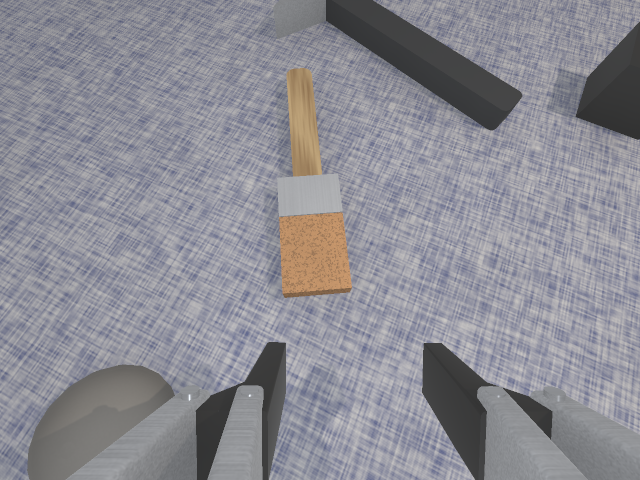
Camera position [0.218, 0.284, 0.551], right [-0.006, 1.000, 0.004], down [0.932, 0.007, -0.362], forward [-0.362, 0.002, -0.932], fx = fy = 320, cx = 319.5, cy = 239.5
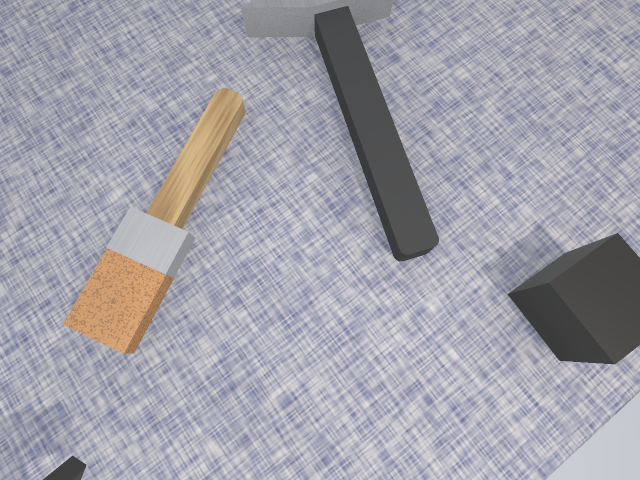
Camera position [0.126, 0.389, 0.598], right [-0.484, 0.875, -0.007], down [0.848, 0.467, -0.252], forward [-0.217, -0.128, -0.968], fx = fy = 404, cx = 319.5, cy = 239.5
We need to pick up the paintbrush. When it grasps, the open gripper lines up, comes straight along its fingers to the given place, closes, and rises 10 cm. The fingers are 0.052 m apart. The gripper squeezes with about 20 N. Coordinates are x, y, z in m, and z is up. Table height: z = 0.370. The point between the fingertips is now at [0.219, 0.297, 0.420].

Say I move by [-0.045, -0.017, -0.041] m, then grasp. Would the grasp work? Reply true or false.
true

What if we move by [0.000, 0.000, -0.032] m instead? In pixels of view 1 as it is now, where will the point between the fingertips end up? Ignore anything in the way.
[347, 367]

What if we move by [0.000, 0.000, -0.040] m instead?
[346, 367]

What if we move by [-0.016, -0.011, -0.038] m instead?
[323, 333]

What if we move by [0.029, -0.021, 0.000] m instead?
[297, 459]
